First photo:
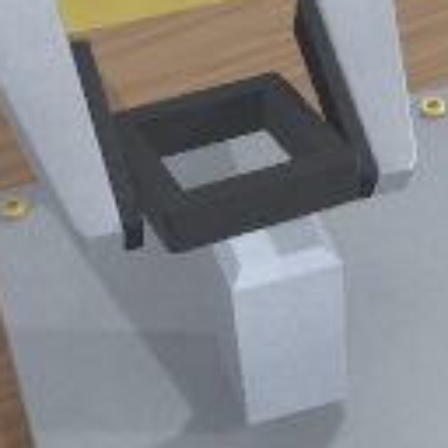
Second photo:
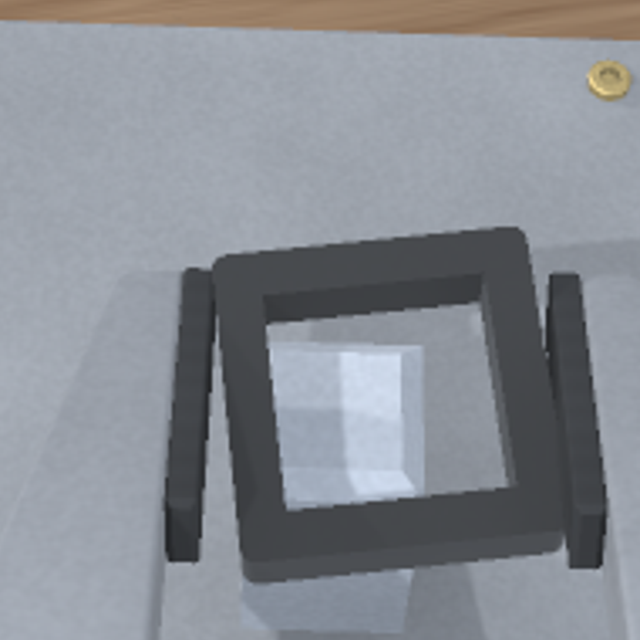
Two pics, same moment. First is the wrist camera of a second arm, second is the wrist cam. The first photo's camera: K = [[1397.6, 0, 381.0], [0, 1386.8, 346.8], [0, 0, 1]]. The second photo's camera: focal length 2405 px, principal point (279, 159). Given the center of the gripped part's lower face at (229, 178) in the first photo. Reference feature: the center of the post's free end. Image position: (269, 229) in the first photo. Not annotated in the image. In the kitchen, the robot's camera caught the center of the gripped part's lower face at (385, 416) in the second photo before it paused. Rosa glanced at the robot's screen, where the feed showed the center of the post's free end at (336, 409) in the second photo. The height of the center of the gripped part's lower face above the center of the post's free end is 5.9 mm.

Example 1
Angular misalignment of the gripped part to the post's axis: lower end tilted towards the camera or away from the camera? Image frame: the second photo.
away
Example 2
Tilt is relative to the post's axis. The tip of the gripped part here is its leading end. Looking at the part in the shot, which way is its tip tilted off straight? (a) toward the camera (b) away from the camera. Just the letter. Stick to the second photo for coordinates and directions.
b
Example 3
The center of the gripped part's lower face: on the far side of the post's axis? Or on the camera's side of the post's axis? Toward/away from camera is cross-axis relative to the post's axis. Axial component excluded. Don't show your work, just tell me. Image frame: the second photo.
camera's side
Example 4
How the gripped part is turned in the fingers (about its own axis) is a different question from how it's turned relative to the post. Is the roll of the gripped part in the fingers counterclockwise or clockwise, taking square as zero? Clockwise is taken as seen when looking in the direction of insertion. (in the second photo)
counterclockwise
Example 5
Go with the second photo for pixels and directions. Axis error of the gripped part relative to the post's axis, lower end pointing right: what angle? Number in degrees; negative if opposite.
+1
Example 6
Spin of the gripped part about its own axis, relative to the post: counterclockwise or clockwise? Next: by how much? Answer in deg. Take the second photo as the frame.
counterclockwise, 7 degrees
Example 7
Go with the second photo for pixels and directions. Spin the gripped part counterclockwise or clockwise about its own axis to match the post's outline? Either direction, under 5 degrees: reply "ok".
clockwise
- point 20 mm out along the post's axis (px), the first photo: (256, 90)
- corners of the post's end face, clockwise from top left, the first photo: (217, 213), (296, 193), (322, 246), (240, 267)
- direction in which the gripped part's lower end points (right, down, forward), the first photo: [0.02, 0.77, 0.64]
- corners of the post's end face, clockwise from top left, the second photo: (272, 350), (401, 354), (402, 470), (270, 466)
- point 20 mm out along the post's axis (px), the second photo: (350, 269)
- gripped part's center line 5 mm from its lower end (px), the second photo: (387, 391)
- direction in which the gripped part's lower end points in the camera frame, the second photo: [0.01, 0.44, 0.90]
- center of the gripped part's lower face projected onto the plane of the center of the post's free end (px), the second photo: (380, 453)
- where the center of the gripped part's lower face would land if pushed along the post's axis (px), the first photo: (234, 216)
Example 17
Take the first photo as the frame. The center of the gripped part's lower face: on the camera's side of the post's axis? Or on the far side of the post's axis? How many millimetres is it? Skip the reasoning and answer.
far side, 2.7 mm
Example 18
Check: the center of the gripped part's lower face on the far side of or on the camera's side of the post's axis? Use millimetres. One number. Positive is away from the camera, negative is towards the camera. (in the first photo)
+2.7
